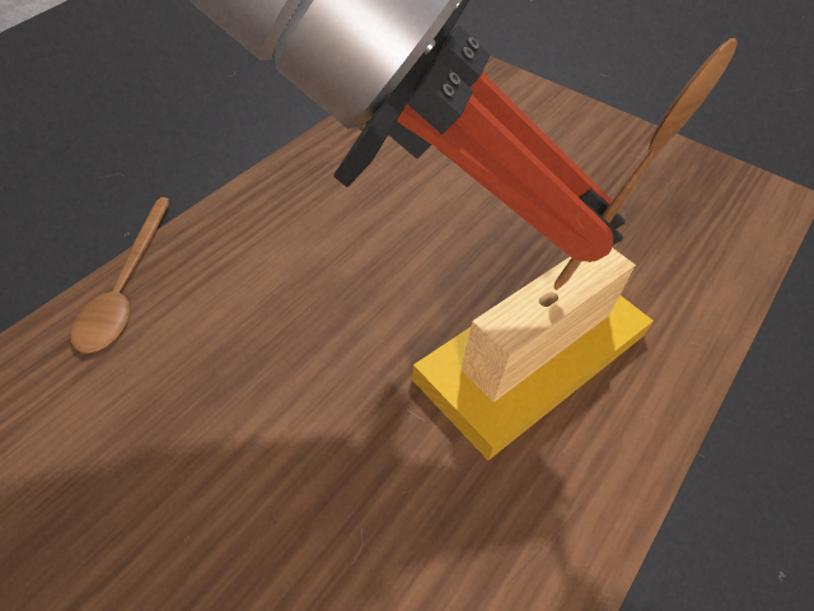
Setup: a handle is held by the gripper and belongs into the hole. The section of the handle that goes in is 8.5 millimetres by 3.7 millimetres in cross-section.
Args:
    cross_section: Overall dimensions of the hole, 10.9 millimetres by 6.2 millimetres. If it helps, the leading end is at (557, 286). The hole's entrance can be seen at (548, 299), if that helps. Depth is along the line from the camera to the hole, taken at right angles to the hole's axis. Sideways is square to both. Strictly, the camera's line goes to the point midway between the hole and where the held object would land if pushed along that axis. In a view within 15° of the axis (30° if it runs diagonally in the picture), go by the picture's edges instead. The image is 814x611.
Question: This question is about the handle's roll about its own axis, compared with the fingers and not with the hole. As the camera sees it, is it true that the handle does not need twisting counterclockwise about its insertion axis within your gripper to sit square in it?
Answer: No

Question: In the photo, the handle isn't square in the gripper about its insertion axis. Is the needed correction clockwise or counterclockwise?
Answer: Counterclockwise

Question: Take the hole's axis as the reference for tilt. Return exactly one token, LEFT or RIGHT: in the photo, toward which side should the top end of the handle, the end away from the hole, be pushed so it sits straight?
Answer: LEFT

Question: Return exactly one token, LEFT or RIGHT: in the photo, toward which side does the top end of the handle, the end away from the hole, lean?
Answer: RIGHT

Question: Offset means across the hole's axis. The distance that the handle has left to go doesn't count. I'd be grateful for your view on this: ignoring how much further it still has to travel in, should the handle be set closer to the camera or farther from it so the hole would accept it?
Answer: closer

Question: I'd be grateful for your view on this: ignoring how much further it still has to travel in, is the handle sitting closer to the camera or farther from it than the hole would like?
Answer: farther

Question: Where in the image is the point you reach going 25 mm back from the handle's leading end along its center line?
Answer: (583, 250)

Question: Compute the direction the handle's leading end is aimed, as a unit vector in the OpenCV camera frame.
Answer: [-0.21, 0.58, 0.79]

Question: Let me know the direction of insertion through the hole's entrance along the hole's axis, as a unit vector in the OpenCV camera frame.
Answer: [-0.04, 0.62, 0.78]

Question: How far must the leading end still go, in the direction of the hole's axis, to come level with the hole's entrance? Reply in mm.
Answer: 8.1 mm

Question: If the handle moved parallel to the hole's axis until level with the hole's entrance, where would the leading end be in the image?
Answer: (553, 297)

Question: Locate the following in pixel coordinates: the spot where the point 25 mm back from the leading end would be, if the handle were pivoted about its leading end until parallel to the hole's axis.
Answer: (572, 248)
